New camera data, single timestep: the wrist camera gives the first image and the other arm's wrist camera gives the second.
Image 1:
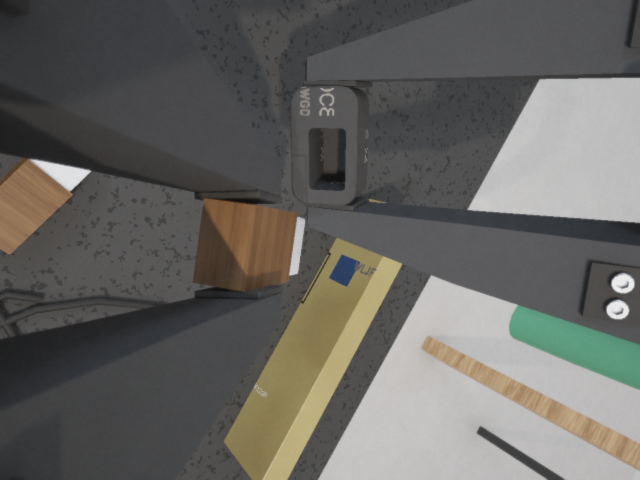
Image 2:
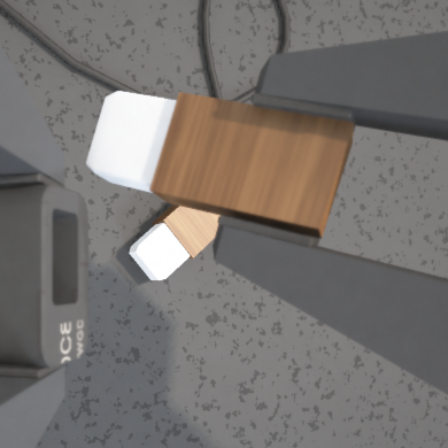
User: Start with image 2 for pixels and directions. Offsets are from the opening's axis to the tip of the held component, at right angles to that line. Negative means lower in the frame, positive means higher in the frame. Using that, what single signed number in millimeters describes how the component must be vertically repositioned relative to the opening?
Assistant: -28.4 mm
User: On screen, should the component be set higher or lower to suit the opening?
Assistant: lower
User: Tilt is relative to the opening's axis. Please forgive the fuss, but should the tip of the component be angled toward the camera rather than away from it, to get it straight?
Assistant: Yes
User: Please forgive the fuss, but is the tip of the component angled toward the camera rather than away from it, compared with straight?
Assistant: No
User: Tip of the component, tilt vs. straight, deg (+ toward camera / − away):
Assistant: -6°
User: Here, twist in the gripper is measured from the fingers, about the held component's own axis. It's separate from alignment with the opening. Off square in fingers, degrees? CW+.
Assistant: +9°
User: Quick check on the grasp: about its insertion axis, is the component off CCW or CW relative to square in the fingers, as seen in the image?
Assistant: CW
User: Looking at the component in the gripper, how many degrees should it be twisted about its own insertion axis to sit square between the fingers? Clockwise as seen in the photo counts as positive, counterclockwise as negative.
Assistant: -9°
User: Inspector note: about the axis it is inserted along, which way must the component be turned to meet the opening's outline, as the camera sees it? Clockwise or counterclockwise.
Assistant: counterclockwise
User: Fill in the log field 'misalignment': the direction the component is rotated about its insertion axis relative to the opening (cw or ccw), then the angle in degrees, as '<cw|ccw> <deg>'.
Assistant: cw 4
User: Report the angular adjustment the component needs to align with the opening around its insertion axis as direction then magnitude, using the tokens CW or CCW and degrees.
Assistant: CCW 4
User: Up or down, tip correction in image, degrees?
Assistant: Down 16°
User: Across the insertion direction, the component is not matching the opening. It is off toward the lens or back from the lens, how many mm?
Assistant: Back from the lens, 18.7 mm.
